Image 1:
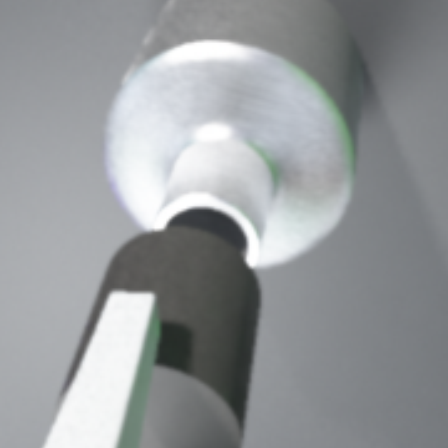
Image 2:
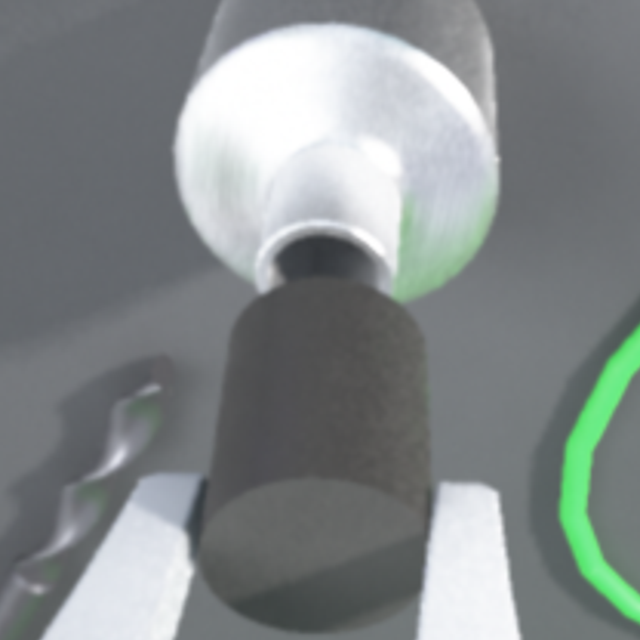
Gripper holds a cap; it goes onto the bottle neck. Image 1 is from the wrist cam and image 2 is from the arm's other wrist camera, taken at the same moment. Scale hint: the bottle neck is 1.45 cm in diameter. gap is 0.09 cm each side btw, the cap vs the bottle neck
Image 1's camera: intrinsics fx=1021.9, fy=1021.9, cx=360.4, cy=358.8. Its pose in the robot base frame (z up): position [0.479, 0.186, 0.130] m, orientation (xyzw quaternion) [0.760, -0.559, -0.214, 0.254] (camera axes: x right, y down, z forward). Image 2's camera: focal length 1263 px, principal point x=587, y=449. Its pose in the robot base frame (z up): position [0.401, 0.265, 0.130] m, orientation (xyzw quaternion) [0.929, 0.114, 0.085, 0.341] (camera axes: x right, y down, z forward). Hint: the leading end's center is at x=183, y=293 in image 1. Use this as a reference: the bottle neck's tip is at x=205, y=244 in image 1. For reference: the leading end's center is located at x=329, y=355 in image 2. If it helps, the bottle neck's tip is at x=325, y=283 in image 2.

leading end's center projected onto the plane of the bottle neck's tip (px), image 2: x=338, y=279
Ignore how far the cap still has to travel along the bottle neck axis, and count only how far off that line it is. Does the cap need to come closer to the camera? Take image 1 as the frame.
No.
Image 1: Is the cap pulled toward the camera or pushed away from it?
pulled
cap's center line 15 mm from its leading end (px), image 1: x=164, y=369
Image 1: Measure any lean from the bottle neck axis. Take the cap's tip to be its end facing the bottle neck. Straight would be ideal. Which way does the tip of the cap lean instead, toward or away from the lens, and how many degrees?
Away from the lens, 3°
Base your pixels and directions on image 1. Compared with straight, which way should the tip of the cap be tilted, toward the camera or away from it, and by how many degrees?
Toward the camera, 3°
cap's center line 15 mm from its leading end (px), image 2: x=323, y=463
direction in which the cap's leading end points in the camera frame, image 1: [0.00, -0.60, 0.80]
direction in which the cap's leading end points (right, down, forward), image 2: [-0.11, -0.68, 0.72]
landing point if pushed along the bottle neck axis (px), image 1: x=201, y=235
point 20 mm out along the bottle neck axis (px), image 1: x=177, y=336
